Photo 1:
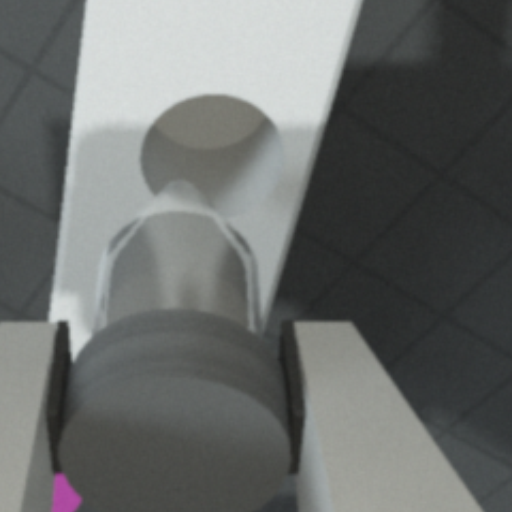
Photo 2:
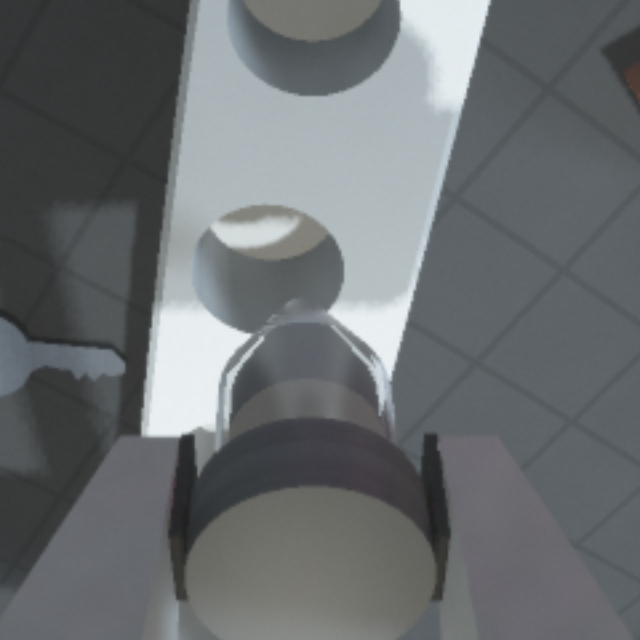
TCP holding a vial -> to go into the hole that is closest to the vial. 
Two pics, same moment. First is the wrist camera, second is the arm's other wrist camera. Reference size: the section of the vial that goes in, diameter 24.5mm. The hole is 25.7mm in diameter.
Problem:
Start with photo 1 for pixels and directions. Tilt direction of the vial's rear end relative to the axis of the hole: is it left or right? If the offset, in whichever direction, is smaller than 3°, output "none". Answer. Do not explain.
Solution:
none

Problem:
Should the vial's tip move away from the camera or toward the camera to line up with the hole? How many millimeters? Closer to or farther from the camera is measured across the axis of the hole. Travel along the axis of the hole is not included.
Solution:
away, 0.6 mm

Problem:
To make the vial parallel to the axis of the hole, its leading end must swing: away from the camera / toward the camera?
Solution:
away

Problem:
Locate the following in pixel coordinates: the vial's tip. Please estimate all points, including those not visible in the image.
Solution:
[180, 195]

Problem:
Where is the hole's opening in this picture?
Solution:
[212, 160]

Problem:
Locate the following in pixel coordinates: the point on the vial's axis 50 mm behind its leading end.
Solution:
[175, 408]

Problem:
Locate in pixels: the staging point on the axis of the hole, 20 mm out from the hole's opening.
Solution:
[215, 223]

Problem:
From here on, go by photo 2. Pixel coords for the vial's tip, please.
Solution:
[301, 314]

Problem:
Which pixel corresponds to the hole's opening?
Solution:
[267, 272]

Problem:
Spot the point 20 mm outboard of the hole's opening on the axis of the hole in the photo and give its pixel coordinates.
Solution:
[263, 340]

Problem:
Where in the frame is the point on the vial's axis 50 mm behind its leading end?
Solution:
[308, 529]

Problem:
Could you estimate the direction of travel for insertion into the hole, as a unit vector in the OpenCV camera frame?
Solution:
[0.00, -0.66, 0.75]

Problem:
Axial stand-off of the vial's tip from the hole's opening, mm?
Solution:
12.3 mm

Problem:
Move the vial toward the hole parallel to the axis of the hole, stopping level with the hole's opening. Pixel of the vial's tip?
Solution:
[301, 274]

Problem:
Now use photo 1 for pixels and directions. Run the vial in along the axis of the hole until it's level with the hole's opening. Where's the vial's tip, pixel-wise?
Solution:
[180, 158]

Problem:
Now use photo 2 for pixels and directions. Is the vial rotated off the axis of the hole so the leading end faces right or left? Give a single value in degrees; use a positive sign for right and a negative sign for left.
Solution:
-1
